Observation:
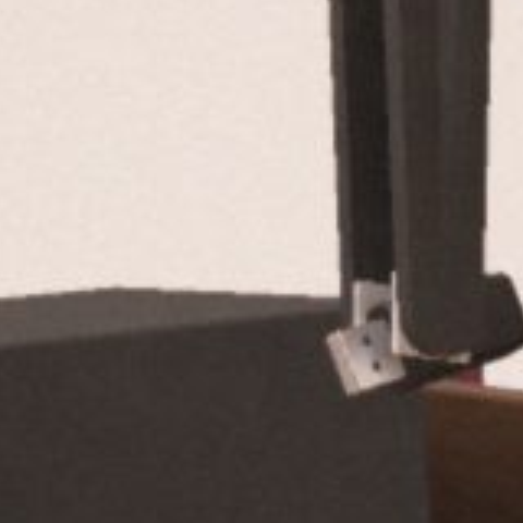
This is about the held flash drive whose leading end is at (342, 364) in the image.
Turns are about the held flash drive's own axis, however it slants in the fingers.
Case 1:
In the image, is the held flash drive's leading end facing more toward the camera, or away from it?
Toward

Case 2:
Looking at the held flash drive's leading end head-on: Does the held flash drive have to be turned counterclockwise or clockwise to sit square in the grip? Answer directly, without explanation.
Clockwise
